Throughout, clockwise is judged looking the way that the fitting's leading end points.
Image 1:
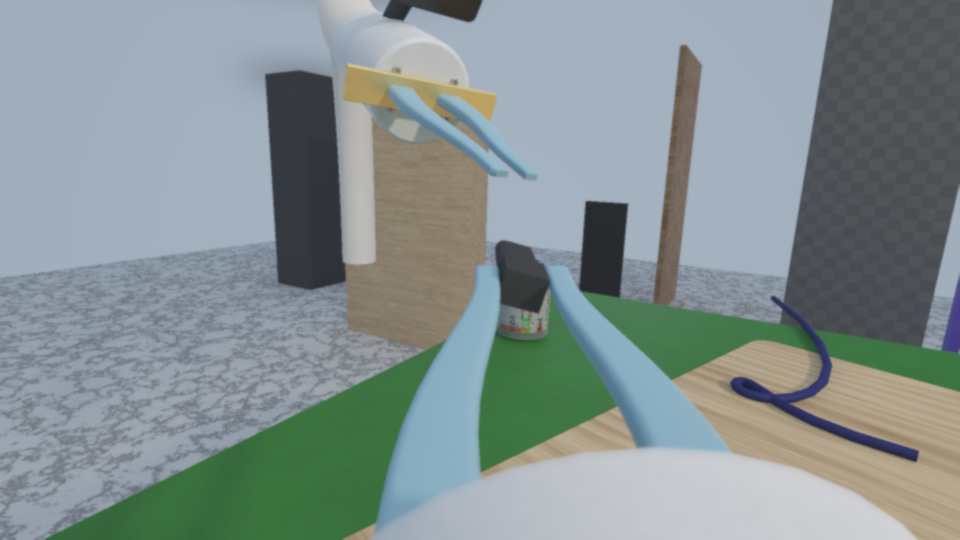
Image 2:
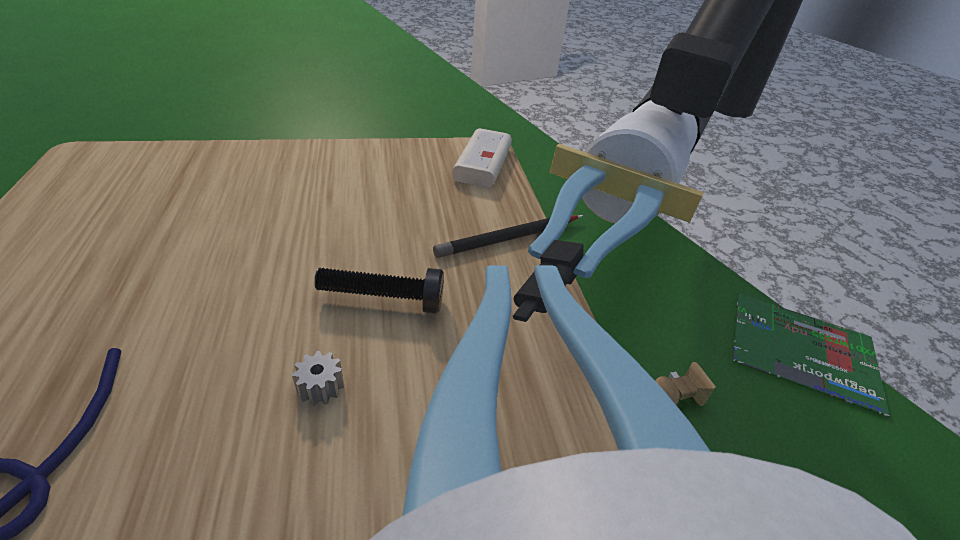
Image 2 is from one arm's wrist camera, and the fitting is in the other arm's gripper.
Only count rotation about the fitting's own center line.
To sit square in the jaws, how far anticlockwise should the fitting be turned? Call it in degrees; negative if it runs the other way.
16

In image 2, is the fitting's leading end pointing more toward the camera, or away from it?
Toward
